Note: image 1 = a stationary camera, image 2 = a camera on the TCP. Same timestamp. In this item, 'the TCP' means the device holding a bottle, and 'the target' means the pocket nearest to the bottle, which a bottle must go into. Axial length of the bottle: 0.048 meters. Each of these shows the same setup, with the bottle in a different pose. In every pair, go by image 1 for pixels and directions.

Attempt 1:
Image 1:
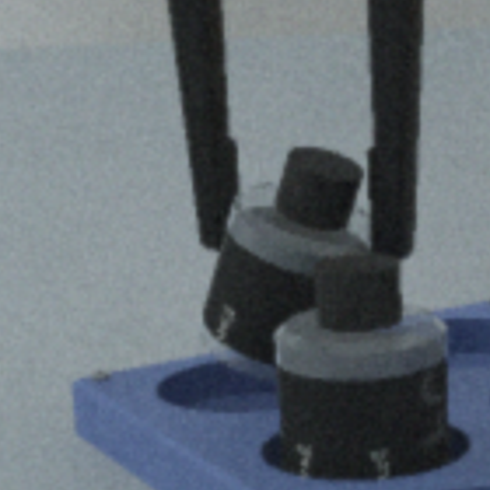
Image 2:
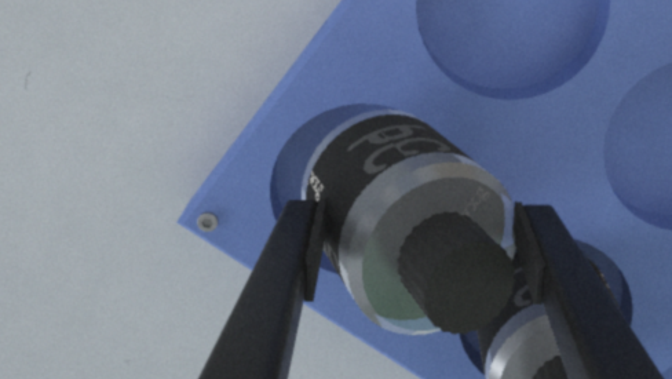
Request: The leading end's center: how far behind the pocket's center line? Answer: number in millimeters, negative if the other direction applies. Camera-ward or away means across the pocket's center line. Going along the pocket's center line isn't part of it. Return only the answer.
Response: 3.6
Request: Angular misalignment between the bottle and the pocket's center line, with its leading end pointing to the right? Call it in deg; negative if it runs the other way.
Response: -18
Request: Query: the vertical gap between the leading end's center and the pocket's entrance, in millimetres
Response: 5.9

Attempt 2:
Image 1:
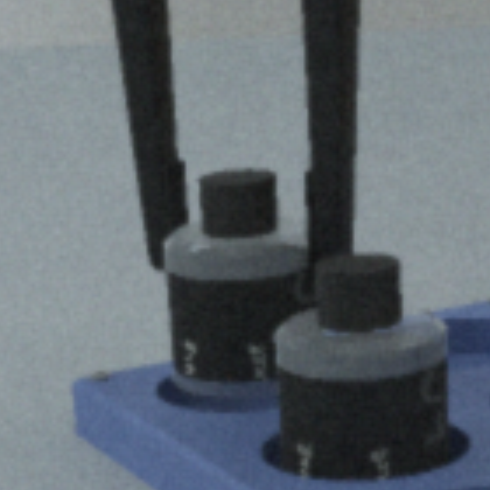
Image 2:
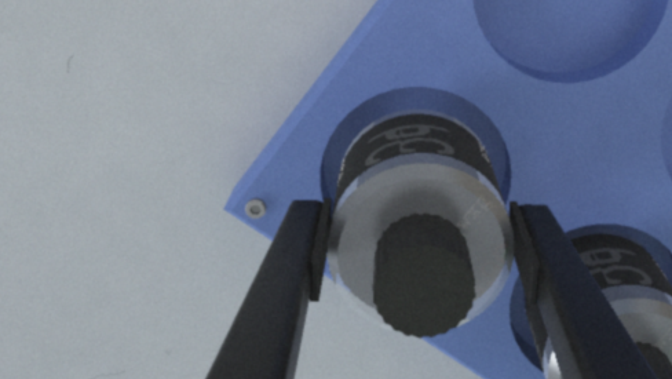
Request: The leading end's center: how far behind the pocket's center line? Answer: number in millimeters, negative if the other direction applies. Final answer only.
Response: 0.0
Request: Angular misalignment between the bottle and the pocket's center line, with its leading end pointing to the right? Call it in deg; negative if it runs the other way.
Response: 0
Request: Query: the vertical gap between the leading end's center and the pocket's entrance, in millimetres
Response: 0.2

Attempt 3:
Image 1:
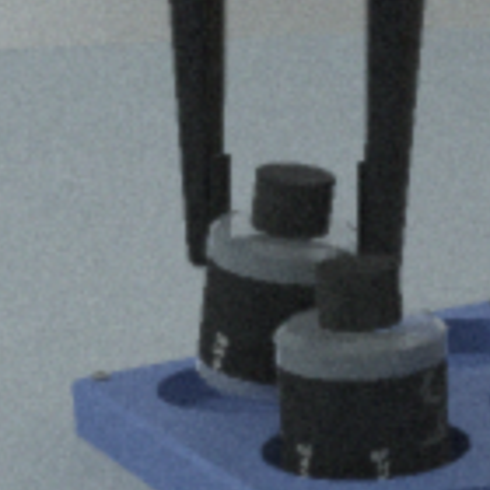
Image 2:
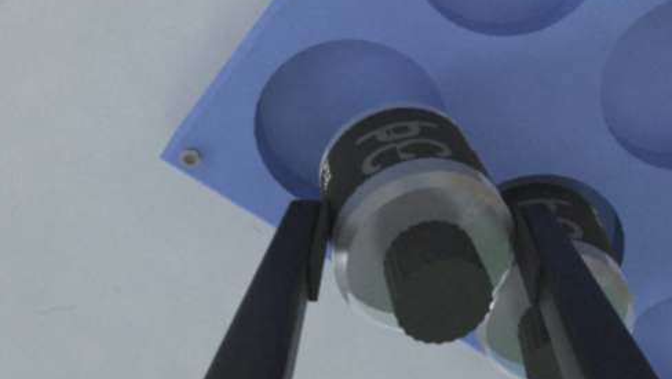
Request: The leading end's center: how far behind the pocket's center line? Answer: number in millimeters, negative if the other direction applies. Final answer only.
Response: -11.5
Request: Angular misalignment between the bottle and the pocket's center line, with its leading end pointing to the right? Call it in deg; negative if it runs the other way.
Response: -9
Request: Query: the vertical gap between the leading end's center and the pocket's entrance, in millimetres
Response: 3.7

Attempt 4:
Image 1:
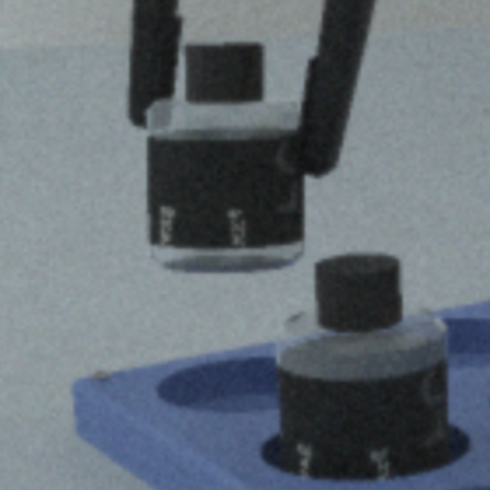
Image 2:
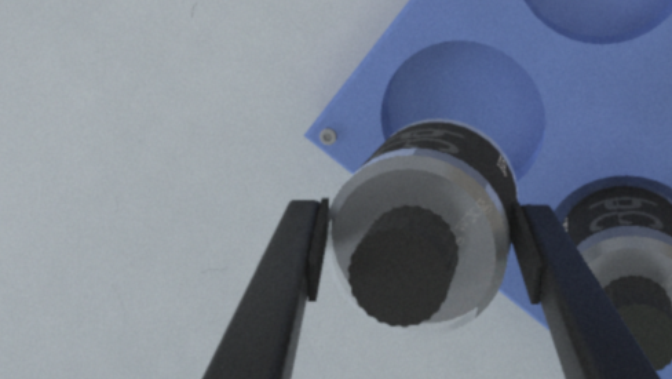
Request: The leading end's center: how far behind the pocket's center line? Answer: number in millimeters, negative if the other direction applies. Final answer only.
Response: -5.6
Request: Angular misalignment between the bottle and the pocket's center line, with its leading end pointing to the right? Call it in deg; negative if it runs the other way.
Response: -3
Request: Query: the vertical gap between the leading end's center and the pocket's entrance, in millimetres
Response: 29.6

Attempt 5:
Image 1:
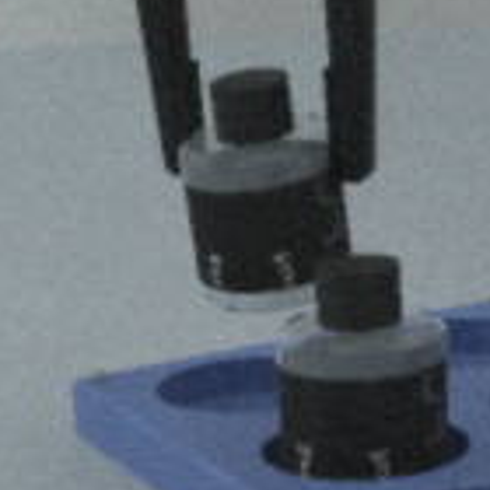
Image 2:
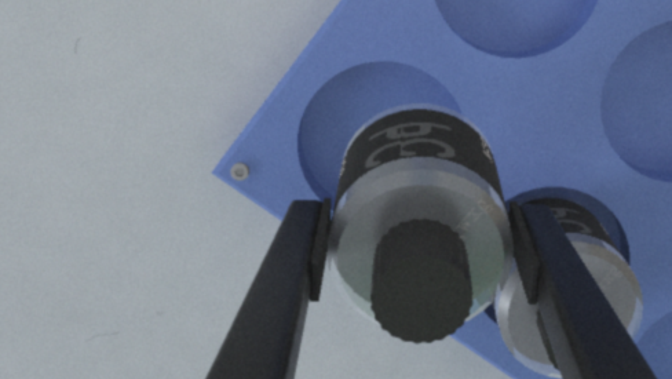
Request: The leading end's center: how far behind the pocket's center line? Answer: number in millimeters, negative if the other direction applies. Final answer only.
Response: -3.1
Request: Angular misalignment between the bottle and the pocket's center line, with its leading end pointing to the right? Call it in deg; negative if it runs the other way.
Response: 5
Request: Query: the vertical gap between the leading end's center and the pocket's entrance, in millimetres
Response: 23.0
